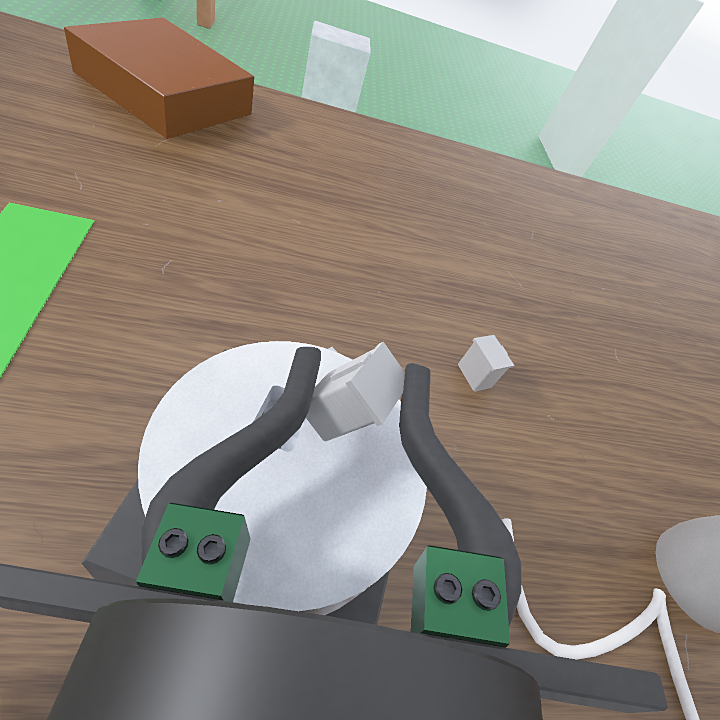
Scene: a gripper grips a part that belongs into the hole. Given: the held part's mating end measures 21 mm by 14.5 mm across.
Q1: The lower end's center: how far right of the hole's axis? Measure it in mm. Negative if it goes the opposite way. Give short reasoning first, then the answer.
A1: Lower end at (327, 405), hole at (281, 417)
Gap along the axis ≈ 10.6 mm
Pushed straight in, it lands at (320, 421)
Its miss has a component of 38.5 px right
Scale that way ≈ 3.01 px/mm
Offset = 38.5 / 3.01 = 12.8 mm
Answer: 12.8

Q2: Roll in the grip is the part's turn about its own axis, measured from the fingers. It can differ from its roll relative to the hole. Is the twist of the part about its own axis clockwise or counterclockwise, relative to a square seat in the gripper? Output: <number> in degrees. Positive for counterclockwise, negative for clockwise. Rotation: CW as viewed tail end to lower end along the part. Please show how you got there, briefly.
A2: Across its lower end, its midline runs from (313, 387) to (340, 423)
Square in the fingers, that would run from (310, 395) to (343, 415)
So it's rolled about 26° clockwise
Answer: -26

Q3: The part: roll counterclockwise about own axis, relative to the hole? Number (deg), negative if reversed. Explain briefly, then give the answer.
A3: Across its lower end, its midline runs from (313, 387) to (340, 423)
Matched to the hole, that would run from (311, 391) to (342, 418)
So it's rolled about 16° clockwise
Answer: -16

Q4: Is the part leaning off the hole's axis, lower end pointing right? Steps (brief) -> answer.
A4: Lower end at (327, 405)
20 mm back along its center line: (372, 385)
If it were straight, that would be at (341, 369)
The difference has a component of 34.6 px right
At about 3.46 px/mm, that's 34.6 / 3.46 = 10.0 mm
Its tail end leans asin(10.0 / 20) = 30° that way, so its lower end points left
Answer: No

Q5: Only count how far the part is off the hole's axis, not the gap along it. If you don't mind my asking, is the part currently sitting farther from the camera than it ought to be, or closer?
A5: farther

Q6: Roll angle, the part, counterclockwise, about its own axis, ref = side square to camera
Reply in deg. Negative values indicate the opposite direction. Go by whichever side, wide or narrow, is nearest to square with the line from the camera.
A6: 19

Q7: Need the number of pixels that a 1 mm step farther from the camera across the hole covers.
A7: 2.7

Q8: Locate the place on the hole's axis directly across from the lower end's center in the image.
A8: (286, 400)
